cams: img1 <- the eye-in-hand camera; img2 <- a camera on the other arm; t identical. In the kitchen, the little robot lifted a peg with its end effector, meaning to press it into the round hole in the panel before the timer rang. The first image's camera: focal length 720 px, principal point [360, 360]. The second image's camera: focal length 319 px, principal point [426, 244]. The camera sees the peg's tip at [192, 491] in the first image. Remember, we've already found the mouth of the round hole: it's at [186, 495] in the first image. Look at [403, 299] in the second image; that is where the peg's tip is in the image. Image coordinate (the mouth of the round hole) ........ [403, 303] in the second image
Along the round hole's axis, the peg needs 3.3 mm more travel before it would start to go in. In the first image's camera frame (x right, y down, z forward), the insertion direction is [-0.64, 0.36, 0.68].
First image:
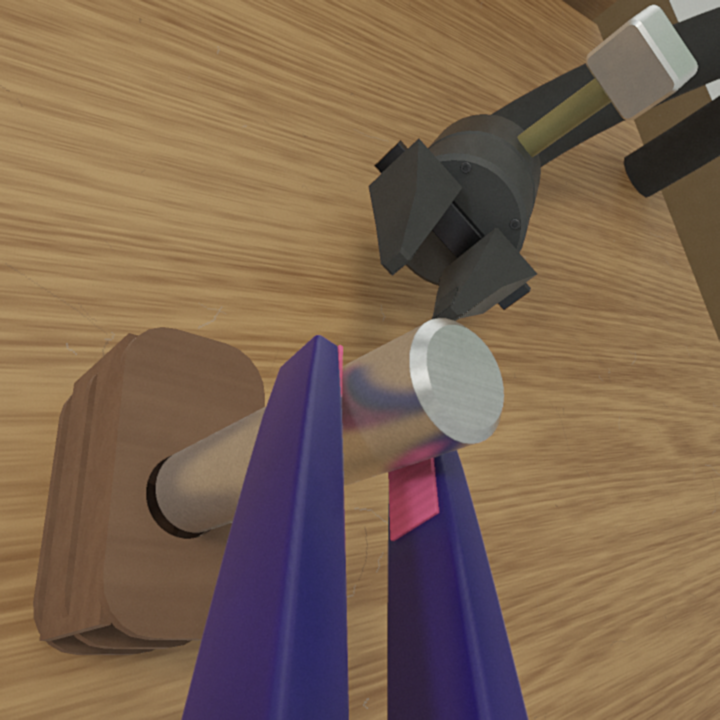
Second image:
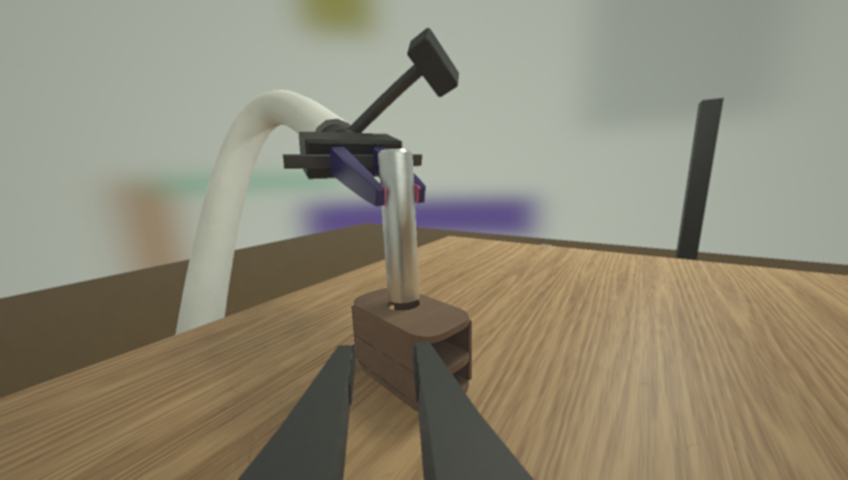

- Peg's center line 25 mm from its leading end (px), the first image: [235, 473]
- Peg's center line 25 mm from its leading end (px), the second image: [401, 267]
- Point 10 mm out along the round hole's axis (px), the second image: [403, 291]
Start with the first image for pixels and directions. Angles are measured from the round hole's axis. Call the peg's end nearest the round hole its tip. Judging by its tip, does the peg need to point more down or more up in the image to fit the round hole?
down
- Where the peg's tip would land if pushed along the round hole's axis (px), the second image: [404, 303]
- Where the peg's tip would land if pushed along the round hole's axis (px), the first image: [186, 494]
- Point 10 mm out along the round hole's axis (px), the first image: [203, 487]
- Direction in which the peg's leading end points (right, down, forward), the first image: [-0.62, 0.32, 0.71]
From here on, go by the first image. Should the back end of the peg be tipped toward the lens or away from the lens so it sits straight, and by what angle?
Away from the lens, 3°
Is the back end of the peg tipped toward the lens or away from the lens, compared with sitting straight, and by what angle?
Toward the lens, 3°
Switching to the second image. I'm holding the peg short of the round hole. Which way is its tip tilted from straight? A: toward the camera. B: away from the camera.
A
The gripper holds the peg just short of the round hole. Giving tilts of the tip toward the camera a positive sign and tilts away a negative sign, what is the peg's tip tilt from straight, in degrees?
+3°
